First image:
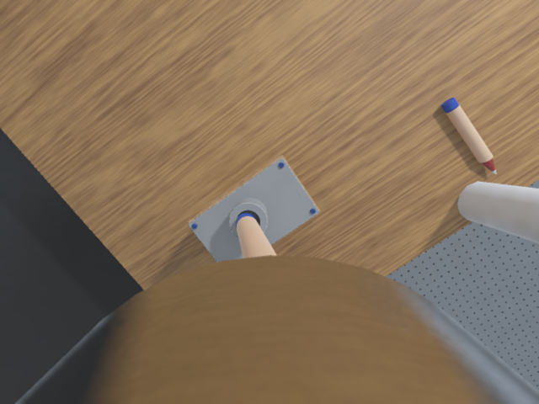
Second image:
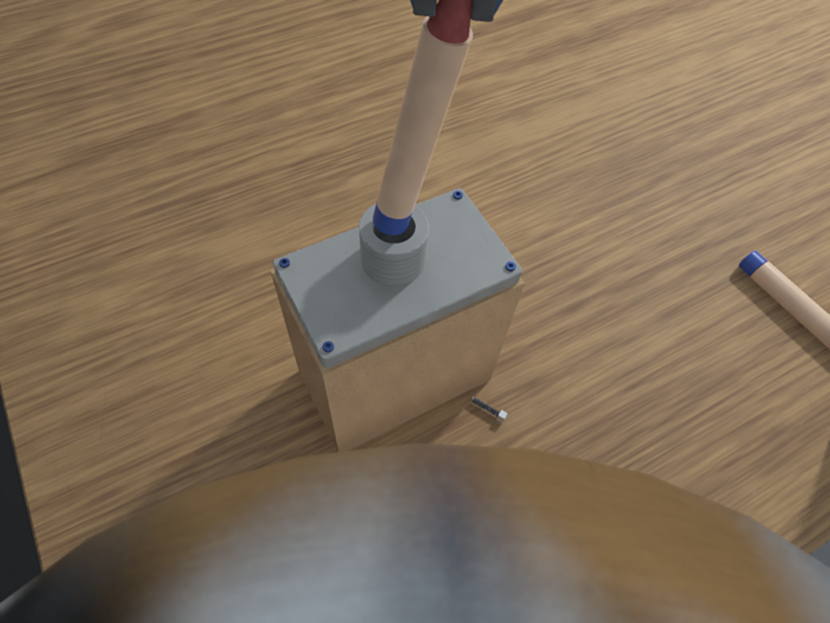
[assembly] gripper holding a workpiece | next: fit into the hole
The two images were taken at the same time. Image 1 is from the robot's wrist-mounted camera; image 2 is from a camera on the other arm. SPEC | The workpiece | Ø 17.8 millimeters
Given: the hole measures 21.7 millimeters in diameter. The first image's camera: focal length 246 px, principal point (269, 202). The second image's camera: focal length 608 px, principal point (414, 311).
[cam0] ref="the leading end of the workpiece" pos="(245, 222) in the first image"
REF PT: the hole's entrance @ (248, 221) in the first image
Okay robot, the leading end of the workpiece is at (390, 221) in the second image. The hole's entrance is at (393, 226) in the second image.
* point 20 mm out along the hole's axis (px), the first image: (246, 228)
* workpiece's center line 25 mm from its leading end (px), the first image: (248, 230)
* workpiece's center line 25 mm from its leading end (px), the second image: (400, 187)
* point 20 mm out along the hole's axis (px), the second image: (394, 199)
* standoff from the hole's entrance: 3 mm
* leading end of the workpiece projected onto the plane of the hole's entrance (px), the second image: (390, 225)
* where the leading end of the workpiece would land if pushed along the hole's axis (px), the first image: (246, 222)
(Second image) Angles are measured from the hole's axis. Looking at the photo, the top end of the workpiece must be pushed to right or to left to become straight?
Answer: left
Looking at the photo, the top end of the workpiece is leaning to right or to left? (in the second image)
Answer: right
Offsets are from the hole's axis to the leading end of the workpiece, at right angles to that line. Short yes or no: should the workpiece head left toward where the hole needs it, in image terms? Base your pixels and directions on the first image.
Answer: No
